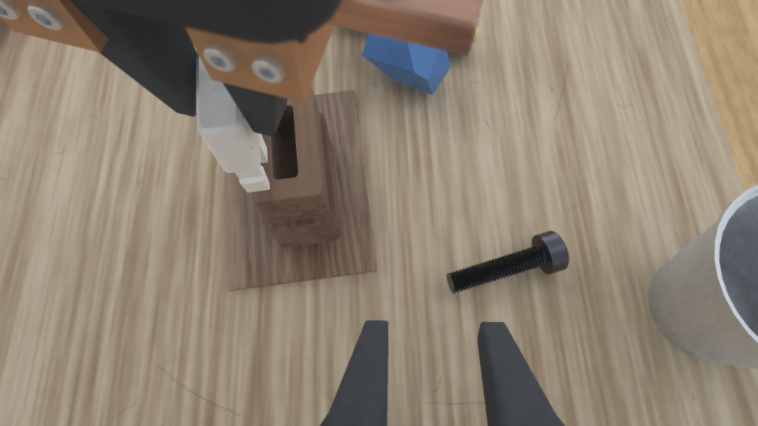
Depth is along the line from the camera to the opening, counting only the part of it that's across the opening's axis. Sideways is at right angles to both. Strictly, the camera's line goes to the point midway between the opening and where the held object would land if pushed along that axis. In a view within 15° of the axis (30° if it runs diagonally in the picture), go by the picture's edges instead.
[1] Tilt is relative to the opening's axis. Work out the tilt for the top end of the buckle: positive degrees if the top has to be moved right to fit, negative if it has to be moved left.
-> -2°
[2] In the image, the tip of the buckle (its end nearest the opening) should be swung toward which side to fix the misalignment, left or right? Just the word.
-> right
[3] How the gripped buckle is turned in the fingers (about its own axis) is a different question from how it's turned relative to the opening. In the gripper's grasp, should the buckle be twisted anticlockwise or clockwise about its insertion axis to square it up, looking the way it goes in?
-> Clockwise
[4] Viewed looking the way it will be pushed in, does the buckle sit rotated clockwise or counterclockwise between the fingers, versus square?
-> counterclockwise
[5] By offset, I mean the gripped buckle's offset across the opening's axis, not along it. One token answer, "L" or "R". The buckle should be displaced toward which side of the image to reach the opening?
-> R
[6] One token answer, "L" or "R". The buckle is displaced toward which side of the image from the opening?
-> L
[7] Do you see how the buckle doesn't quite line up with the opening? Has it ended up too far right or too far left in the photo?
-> It's ended up too far left.
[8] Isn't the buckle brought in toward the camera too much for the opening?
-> Yes
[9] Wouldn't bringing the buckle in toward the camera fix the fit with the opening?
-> No
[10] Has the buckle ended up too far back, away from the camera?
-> No
